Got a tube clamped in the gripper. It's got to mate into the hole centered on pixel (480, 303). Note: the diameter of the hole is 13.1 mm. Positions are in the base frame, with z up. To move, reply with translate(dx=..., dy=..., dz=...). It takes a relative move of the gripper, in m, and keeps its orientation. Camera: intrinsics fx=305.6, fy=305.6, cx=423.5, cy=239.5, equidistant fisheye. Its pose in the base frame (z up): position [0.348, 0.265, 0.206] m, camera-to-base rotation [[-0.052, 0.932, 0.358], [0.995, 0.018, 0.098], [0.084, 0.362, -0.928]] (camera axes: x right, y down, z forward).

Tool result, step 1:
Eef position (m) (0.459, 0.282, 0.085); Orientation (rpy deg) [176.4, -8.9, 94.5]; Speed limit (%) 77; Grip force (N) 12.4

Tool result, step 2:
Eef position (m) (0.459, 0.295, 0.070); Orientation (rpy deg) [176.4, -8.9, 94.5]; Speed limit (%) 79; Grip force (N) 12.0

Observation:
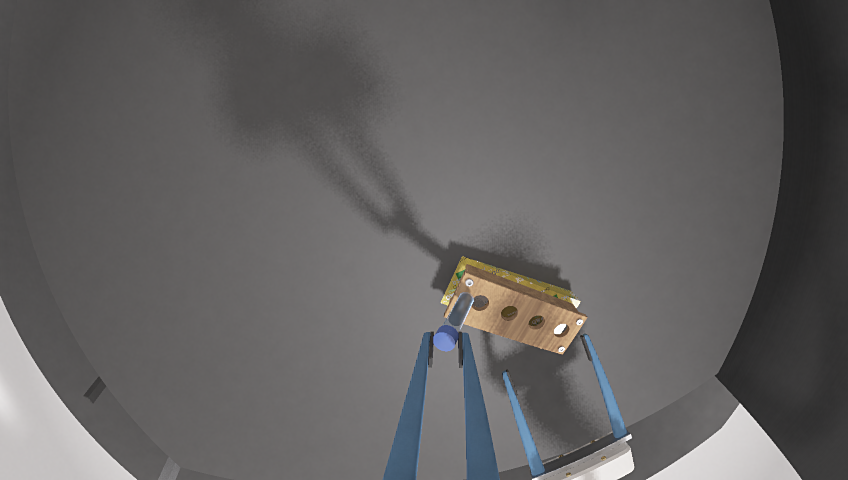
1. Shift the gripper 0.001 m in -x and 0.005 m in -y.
translate(dx=-0.001, dy=-0.005, dz=0.000)
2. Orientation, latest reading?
[176.4, -8.9, 94.5]
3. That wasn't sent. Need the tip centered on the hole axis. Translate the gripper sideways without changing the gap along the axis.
translate(dx=0.005, dy=0.010, dz=0.002)
